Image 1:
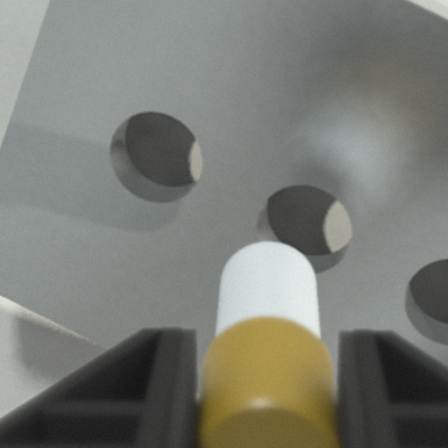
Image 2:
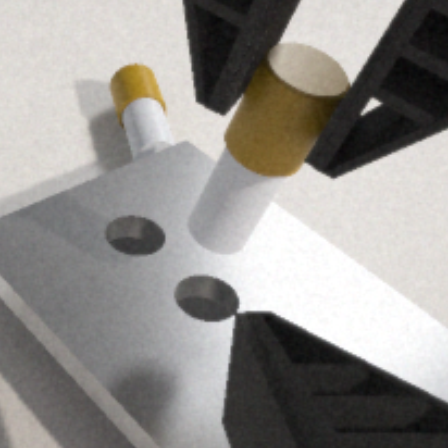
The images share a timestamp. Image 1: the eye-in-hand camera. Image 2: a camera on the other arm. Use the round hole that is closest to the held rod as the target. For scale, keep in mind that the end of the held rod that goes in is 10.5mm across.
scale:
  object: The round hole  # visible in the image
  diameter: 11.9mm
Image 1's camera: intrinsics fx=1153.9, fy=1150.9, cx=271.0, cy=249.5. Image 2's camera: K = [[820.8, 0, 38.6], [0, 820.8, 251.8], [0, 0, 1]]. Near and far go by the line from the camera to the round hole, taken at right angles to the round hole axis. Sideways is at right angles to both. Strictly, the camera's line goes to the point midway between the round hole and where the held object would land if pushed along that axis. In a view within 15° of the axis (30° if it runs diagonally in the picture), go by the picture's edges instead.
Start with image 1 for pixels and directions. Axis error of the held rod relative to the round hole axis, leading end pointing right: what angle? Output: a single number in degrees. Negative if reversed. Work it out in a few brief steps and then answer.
Leading end at (268,285)
30 mm back along its center line: (266,436)
If it were straight, that would be at (196,428)
The difference has a component of 66.6 px right
At about 11.44 px/mm, that's 66.6 / 11.44 = 5.8 mm
Its tail end leans asin(5.8 / 30) = 11° that way, so its leading end points left
Answer: -11

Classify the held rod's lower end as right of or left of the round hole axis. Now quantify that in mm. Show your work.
Leading end at (268,285), round hole at (303,230)
Gap along the axis ≈ 15.9 mm
Pushed straight in, it lands at (295,231)
Its miss has a component of 7.3 px left
Scale that way ≈ 8.12 px/mm
Offset = 7.3 / 8.12 = 0.9 mm
Answer: 0.9 mm left

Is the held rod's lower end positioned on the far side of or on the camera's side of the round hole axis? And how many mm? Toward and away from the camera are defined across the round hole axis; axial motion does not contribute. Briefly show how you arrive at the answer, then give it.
Image 1: leading end at (268,285), round hole at (303,230)
Image 2: leading end at (217,230), round hole at (206,297)
Let g be the gap along the axis, d the offset away from image 1's camera, and s the offset to the right in image 1
s ≈ -0.9 mm
In image 1 it looks 7.2 mm out along the axis: 0.42 g + 0.91 d + 0.01 s = 7.2
In image 2 it looks 11.5 mm out along the axis: 0.72 g - 0.56 d - 0.42 s = 11.5
Solving: g = 15.9 mm, d = 0.6 mm
Answer: 0.6 mm to the far side
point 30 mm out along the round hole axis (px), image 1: (249,343)
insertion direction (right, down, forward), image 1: [0.21, -0.39, 0.90]
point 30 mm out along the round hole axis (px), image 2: (240,165)
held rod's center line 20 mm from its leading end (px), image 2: (265,144)
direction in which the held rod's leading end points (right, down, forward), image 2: [-0.20, 0.63, 0.75]
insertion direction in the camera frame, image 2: [-0.04, 0.73, 0.68]
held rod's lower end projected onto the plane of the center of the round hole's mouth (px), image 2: (201,296)
